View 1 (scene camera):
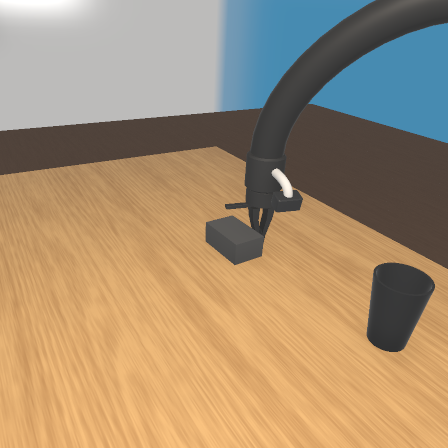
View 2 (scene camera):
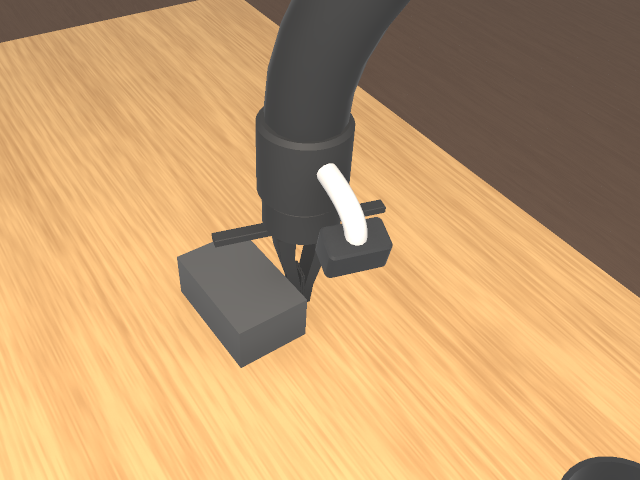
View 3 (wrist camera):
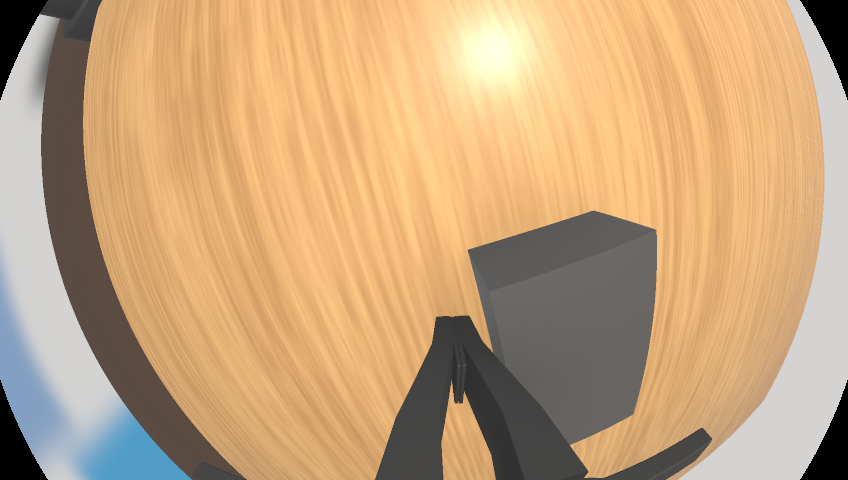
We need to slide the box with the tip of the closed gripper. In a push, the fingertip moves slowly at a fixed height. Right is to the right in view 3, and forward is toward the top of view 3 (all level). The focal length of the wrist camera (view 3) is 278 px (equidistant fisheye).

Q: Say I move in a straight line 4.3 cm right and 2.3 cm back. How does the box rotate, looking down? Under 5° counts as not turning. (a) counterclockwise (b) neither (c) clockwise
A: a

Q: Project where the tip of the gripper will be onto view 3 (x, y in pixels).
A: (540, 369)

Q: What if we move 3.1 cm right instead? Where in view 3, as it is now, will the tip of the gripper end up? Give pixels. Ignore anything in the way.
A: (526, 330)

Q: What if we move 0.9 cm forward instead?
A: (453, 314)
